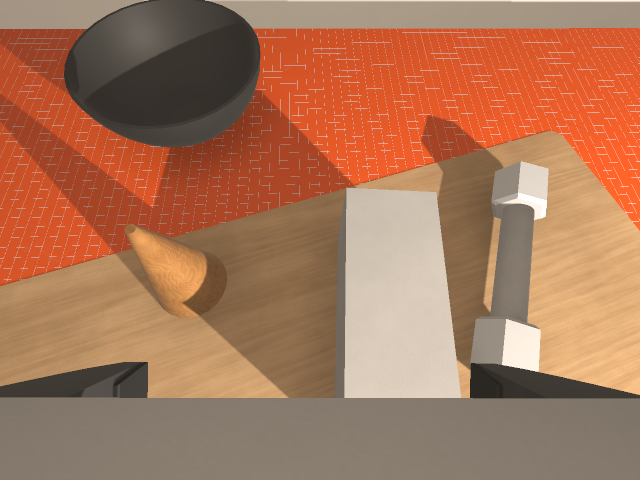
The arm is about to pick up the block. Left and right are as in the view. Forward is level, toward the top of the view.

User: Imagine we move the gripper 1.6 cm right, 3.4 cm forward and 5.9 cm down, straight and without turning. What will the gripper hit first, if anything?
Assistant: Nothing

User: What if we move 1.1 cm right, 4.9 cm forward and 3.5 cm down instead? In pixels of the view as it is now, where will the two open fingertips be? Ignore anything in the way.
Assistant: (226, 269) and (440, 272)

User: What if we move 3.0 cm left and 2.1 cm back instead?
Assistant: (27, 463) and (383, 462)

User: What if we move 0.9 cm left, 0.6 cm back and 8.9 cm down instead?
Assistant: (201, 395) and (385, 395)

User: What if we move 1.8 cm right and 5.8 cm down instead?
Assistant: (240, 383) and (452, 384)

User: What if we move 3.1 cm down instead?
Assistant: (182, 382) and (435, 383)

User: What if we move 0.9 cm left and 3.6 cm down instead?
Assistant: (166, 383) and (411, 383)

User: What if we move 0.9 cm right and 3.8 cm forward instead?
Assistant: (195, 268) and (475, 271)
